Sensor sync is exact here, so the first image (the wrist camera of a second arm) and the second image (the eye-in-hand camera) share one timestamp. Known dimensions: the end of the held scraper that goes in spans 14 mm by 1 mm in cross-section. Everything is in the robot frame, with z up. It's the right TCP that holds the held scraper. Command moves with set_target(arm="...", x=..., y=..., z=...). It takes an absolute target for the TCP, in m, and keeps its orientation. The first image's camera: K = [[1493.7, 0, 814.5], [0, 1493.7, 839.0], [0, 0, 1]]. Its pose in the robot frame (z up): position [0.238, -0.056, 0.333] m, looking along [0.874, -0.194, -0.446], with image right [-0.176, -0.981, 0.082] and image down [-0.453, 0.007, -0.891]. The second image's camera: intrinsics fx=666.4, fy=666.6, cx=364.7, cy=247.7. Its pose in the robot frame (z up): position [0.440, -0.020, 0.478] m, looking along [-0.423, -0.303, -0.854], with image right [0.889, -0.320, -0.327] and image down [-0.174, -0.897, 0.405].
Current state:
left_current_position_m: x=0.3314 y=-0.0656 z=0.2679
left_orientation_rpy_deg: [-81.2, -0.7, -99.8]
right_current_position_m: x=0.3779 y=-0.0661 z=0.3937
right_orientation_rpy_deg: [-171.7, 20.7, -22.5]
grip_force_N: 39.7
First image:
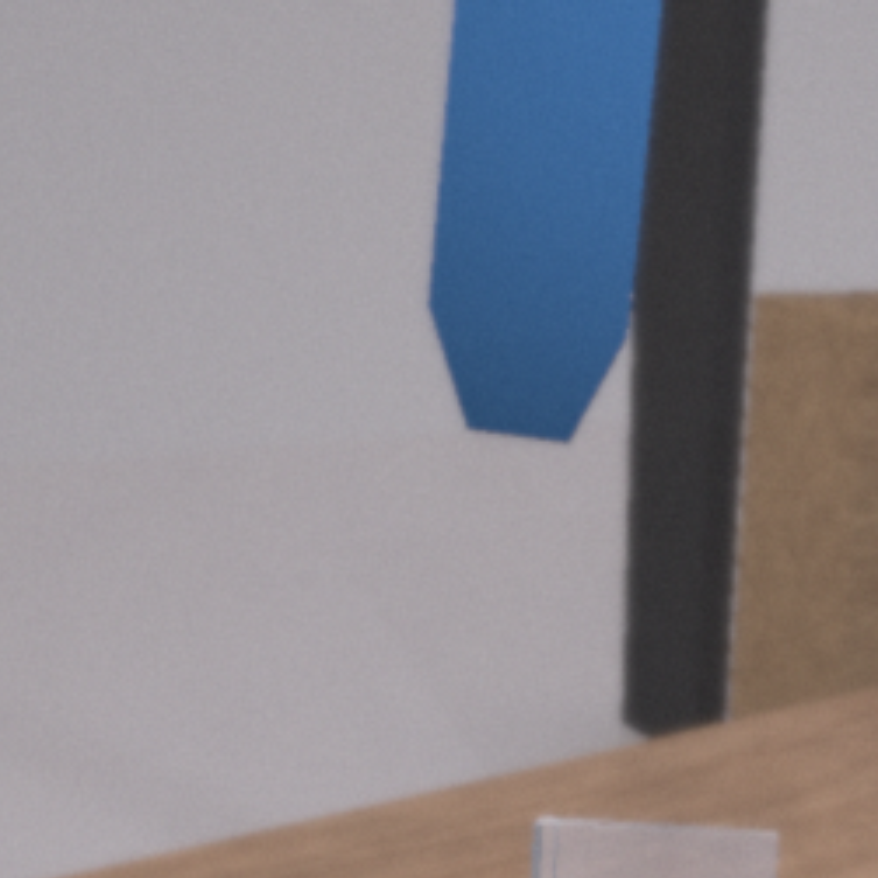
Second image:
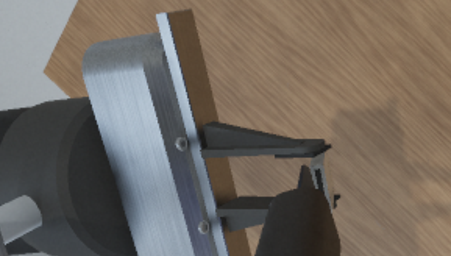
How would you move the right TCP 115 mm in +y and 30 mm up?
set_target(arm="right", x=0.3779, y=0.0489, z=0.4237)
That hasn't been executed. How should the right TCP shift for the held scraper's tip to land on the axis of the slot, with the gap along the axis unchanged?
set_target(arm="right", x=0.3756, y=-0.0773, z=0.3940)
